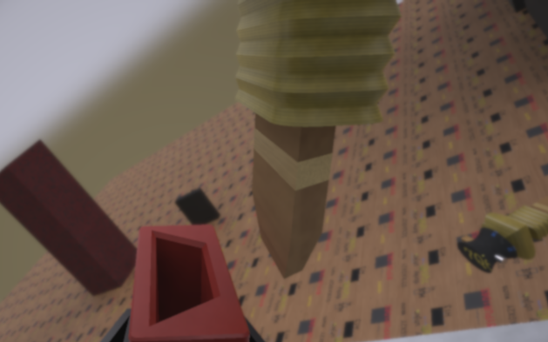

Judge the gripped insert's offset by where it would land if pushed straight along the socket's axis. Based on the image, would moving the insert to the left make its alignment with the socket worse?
No
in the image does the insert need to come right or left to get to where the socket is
left
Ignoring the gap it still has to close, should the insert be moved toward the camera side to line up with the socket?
Yes
